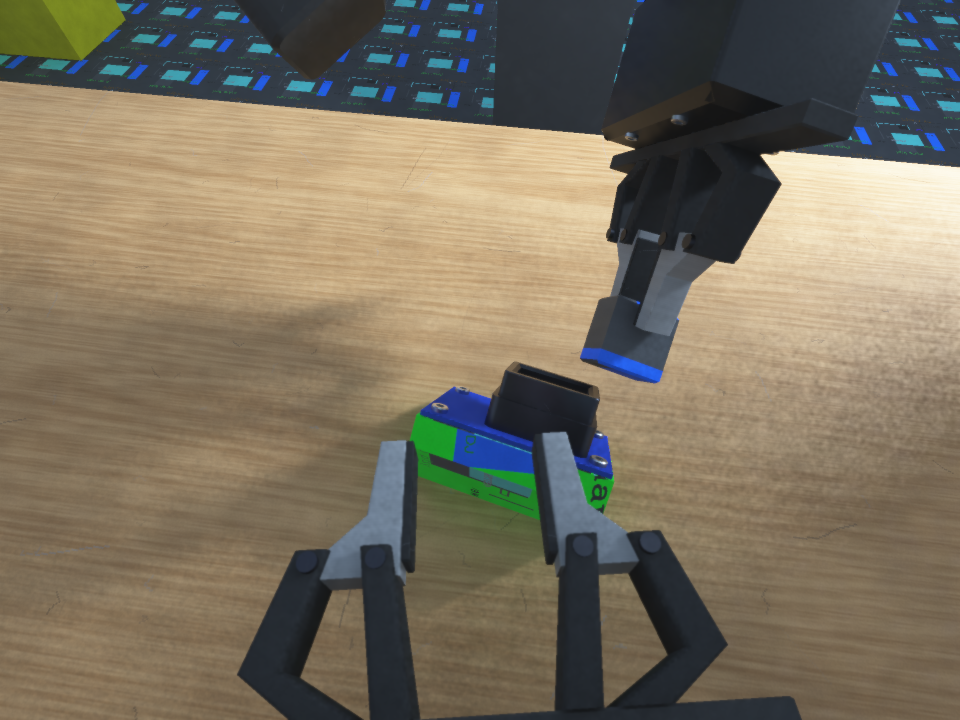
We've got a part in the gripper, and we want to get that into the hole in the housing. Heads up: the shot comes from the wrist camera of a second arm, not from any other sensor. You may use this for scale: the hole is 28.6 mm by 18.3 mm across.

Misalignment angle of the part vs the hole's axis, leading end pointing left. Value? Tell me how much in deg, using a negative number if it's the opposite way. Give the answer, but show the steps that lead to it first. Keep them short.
Leading end at x=617, y=372
10 mm back along its center line: x=625, y=347
If it were straight, that would be at x=626, y=346
The difference has a component of 0.1 px right
At about 2.77 px/mm, that's 0.1 / 2.77 = 0.0 mm
Its rear end leans asin(0.0 / 10) = 0° that way
Answer: 0
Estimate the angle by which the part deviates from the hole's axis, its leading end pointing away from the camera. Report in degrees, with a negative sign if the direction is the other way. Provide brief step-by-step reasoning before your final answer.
If it were straight, the part would be seen about 82° from end-on
It's seen about 95° from end-on
Its rear end leans 95 - 82 = 13° away from the camera, so its leading end points towards the camera
Answer: -13
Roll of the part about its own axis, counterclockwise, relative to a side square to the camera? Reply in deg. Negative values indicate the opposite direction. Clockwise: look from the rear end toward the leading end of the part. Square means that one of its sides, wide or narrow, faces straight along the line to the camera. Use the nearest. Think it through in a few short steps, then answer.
Across its leading end, its midline runs from x=589, y=362 to x=644, y=381
Square to the camera, that would run from x=586, y=362 to x=649, y=382
So it's rolled about 28° counterclockwise
Answer: 28
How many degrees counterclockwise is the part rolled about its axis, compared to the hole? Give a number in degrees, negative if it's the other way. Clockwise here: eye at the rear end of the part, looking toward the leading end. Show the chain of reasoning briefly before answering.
Across its leading end, its midline runs from x=589, y=362 to x=644, y=381
Matched to the hole, that would run from x=586, y=362 to x=649, y=382
So it's rolled about 21° counterclockwise
Answer: 21
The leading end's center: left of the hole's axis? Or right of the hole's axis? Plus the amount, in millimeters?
22.0 mm right
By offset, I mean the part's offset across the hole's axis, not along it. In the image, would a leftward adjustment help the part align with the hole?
Yes
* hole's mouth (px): x=553, y=378
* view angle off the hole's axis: 80°
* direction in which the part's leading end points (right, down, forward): [-0.32, 0.95, -0.03]
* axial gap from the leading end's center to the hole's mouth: 9.9 mm
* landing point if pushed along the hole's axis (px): x=609, y=396
